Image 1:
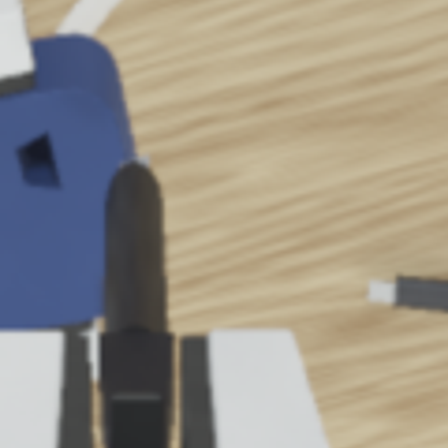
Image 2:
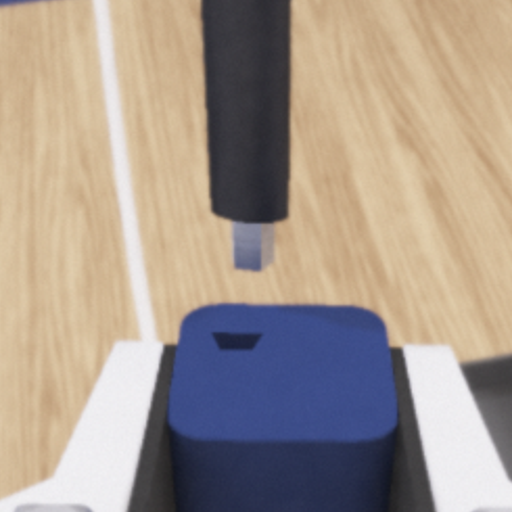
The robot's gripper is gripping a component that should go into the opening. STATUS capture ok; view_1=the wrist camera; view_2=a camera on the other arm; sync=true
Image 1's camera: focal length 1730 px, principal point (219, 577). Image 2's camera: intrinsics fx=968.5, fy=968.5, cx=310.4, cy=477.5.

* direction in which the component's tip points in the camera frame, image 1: [-0.04, -0.59, 0.81]
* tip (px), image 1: (134, 179)
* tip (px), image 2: (250, 265)
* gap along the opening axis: 4.6 mm
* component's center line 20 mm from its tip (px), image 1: (135, 274)
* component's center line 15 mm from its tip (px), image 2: (248, 139)
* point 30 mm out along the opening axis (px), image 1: (22, 309)
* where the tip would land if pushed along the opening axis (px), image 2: (251, 299)
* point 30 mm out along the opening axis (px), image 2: (228, 67)
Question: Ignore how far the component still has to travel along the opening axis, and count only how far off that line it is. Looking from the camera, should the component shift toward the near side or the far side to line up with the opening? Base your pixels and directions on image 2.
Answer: Near side
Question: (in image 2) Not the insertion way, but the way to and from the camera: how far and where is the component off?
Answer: 9.0 mm too far from the camera
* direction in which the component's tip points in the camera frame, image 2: [-0.03, 0.75, 0.66]
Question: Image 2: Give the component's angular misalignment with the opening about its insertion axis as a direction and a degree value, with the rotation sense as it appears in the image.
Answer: clockwise 11 deg
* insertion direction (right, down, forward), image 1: [-0.04, -0.59, 0.81]
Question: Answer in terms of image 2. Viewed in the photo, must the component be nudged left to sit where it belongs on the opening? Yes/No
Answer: Yes
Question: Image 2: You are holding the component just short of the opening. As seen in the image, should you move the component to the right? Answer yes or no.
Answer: No
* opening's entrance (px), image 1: (37, 164)
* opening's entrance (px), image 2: (236, 341)
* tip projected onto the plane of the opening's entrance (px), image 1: (134, 160)
